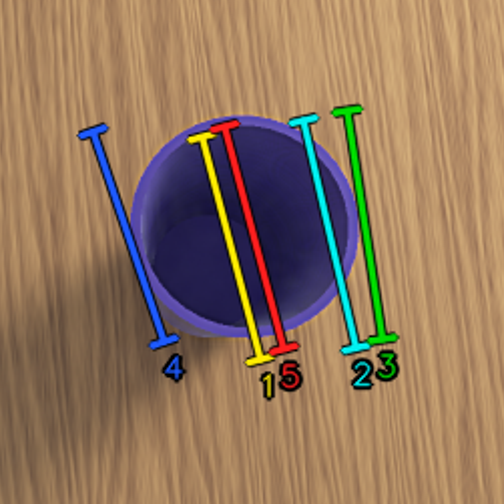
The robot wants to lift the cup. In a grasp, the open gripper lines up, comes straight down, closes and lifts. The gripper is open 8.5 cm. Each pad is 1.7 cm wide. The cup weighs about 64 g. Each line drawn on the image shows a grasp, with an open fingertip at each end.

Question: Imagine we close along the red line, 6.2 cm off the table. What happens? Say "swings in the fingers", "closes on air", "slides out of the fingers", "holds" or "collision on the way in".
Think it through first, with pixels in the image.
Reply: Open fingertips: (224, 126) and (283, 348)
Way in: clear.
The fingers overlap it by 2.7 cm from their tips.
Width at the pads: 7.7 cm
Once gripped, the pads press on it about 5° from head-on.
Weight: about 64 g
Center of mass: (223, 252), 0.9 cm horizontally from the middle of where it's gripped
The pads can hold that.
Answer: holds
